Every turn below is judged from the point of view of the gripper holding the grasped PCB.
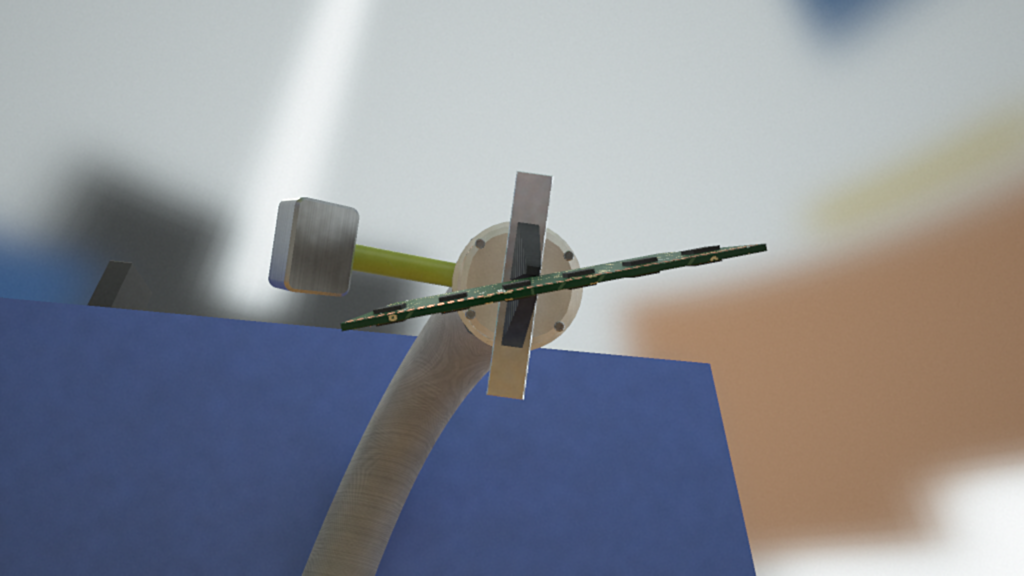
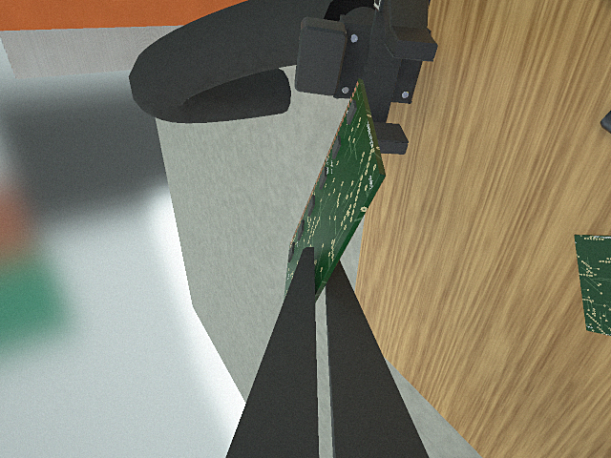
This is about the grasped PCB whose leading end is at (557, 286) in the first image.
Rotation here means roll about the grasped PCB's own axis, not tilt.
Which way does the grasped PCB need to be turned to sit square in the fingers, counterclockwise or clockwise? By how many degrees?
Counterclockwise, 18.4 degrees

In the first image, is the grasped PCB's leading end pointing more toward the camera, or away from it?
Toward

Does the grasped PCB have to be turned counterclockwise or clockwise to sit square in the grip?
Counterclockwise
